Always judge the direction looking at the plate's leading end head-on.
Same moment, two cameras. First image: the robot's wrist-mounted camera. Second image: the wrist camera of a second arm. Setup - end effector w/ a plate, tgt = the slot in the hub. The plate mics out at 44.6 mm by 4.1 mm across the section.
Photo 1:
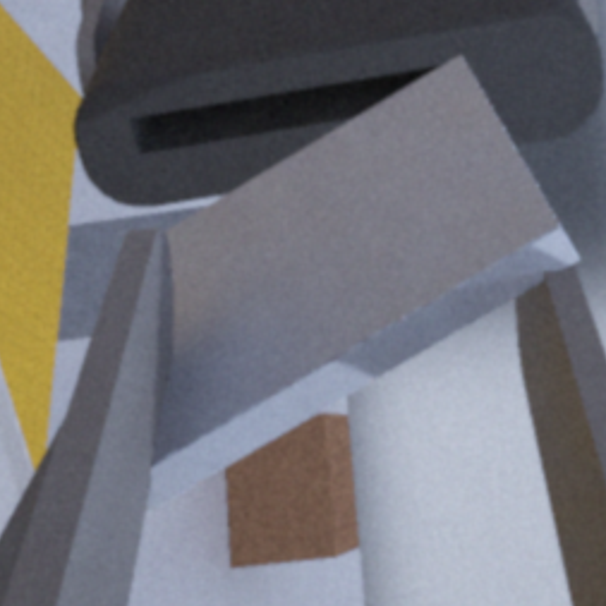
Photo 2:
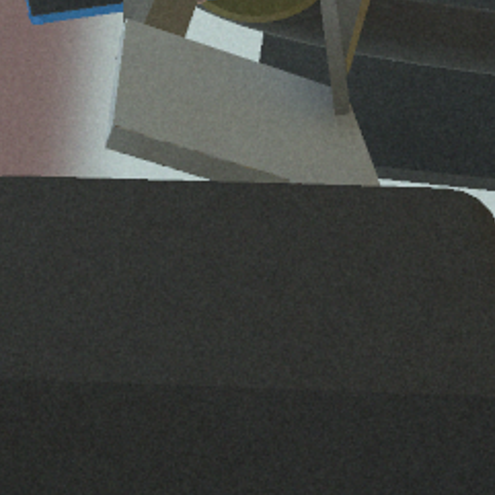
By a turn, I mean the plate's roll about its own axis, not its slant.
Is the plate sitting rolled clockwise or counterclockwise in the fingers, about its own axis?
clockwise
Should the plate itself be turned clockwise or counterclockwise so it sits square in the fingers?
counterclockwise
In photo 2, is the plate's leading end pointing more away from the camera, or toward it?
toward
